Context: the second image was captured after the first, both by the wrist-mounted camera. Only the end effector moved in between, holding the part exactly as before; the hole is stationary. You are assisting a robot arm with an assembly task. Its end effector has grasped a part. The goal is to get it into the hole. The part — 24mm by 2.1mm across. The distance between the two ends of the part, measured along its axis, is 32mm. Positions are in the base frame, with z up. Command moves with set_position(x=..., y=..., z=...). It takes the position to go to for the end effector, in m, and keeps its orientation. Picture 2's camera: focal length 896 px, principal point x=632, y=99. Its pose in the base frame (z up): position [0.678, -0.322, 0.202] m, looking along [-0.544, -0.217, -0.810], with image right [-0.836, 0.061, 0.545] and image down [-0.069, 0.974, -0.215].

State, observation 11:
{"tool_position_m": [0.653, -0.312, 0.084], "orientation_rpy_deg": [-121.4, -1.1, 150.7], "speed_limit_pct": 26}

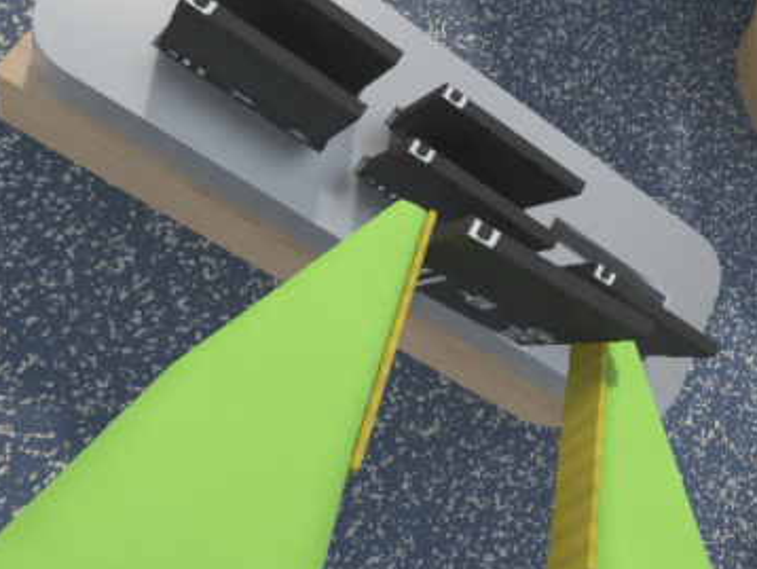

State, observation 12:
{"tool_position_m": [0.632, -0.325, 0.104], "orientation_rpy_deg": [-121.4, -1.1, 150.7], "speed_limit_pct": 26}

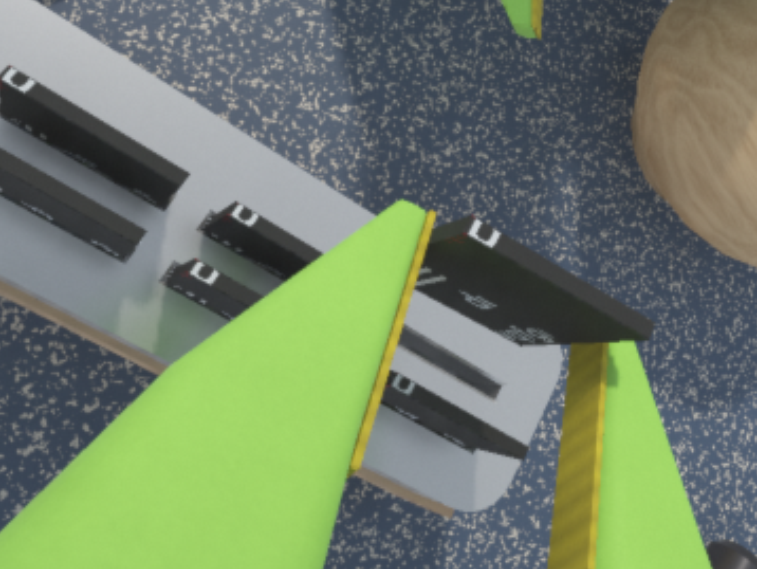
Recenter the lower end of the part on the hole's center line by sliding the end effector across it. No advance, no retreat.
set_position(x=0.621, y=-0.316, z=0.104)
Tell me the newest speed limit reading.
26%
